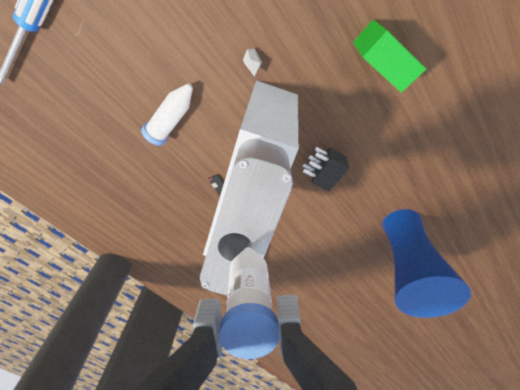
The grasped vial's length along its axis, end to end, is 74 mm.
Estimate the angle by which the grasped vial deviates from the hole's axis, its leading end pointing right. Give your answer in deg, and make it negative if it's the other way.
-3.4
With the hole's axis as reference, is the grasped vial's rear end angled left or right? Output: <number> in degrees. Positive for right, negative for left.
3.4
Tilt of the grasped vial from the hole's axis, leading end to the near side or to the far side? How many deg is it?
Far side, 6.1°
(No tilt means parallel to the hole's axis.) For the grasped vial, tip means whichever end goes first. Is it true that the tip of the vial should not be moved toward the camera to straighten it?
No
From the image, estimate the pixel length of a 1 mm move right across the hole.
1.5
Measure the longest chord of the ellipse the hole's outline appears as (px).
35 px
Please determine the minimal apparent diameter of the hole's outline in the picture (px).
29 px
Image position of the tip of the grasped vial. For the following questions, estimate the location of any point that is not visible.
x=248, y=251
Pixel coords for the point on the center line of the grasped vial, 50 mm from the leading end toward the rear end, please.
x=249, y=300
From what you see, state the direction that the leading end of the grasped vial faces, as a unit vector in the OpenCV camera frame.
[-0.04, -0.35, 0.93]
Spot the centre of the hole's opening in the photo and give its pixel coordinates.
x=235, y=247
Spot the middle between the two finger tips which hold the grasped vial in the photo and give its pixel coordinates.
x=250, y=314
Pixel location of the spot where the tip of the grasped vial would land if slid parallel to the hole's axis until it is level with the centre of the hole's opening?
x=248, y=249
